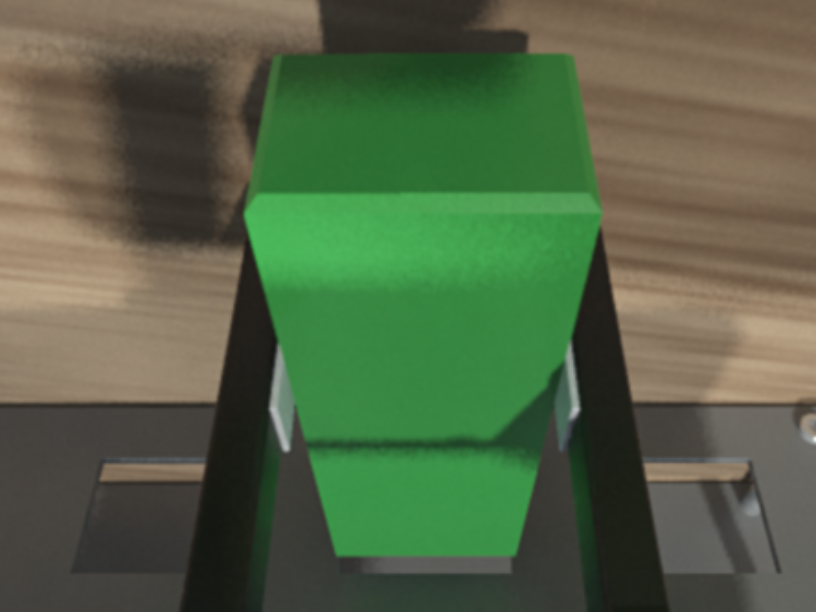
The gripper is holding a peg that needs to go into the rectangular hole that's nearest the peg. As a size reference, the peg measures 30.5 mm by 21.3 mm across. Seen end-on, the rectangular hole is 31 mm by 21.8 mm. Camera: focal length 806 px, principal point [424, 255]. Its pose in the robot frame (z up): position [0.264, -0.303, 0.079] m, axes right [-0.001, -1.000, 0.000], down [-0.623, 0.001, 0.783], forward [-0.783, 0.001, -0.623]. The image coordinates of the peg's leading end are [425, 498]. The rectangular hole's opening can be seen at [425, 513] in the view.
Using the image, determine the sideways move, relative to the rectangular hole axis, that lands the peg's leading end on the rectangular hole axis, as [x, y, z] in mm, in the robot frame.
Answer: [0.0, 0.0, 0.0]
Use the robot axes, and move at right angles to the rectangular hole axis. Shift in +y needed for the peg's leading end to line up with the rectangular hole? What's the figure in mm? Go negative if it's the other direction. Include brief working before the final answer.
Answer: Move right ≈ 0.0 mm, along [0.00, -1.00, 0.00]
Move away from the camera ≈ 0.0 mm, along [0.00, 0.00, -1.00]
y: 0.0 × -1.0 + 0.0 × 0.0 = 0.0 mm
Answer: 0.0
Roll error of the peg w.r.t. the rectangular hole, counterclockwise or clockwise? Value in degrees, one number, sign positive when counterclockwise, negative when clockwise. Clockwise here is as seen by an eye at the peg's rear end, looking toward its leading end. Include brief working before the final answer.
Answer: Across its leading end, its midline runs from [347, 498] to [503, 498]
Matched to the rectangular hole, that would run from [347, 498] to [503, 498]
So it's rolled about 0°
Answer: 0
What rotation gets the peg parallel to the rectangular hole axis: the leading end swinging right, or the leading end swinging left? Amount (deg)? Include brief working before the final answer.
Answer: Leading end at [425, 498]
50 mm back along its center line: [424, 350]
If it were straight, that would be at [425, 350]
The difference has a component of 1.0 px left
At about 7.62 px/mm, that's 1.0 / 7.62 = 0.1 mm
Its rear end leans asin(0.1 / 50) = 0° that way
Answer: 0°
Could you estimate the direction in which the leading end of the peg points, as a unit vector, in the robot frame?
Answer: [-1.00, 0.00, 0.00]
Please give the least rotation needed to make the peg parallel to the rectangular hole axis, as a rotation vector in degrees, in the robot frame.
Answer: [0, 0, 0]
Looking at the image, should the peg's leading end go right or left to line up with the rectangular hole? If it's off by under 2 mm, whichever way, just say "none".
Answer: none
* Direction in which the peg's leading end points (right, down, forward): [0.00, 0.62, 0.78]
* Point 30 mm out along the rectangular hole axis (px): [425, 442]
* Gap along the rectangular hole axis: 7.4 mm
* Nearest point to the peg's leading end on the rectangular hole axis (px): [425, 498]
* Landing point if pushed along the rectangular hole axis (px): [425, 513]
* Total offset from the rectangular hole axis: 0.0 mm
